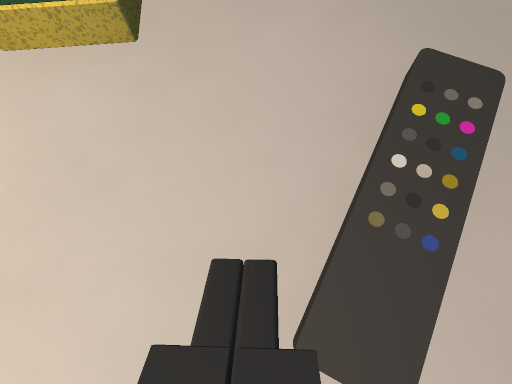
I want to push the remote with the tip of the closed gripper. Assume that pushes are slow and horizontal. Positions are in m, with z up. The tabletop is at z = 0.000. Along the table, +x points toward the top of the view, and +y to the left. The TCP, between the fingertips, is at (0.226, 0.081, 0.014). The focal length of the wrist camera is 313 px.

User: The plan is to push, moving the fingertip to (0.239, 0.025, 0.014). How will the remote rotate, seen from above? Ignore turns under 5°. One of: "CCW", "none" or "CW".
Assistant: CCW

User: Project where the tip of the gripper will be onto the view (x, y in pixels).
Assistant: (369, 245)
